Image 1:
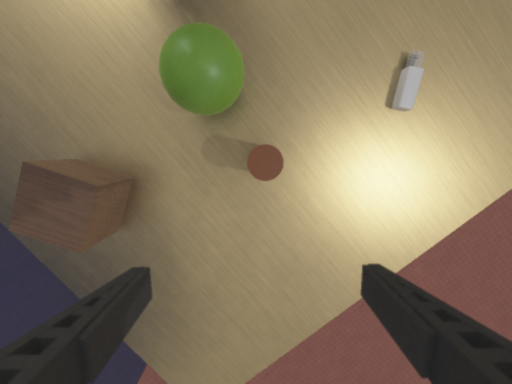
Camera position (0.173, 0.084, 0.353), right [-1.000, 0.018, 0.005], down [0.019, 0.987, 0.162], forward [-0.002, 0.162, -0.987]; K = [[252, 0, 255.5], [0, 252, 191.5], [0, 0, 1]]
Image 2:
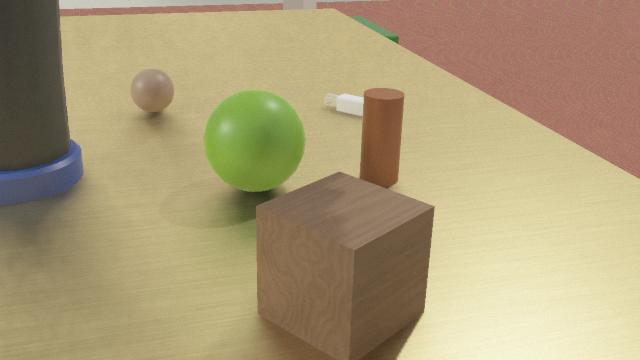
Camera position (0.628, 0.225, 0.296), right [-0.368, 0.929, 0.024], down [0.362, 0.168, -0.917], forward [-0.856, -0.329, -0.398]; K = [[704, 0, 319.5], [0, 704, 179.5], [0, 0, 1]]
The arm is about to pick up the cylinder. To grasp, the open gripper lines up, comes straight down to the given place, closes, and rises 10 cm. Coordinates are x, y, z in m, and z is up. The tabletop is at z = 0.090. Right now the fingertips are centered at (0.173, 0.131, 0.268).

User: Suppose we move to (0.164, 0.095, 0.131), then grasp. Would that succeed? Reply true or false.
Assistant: true

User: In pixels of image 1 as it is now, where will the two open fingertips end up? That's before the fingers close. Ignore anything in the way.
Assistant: (221, 163) and (308, 162)

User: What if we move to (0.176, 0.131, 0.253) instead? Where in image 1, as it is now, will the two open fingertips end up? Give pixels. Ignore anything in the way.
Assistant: (157, 264) and (338, 262)

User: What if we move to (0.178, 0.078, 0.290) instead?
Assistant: (74, 126) and (389, 122)
